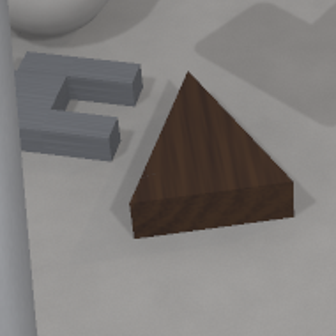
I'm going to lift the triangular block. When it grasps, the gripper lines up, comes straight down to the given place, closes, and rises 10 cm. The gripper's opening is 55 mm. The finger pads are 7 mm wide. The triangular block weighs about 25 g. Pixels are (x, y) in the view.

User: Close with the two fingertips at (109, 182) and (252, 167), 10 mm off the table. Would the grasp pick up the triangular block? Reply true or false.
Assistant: false
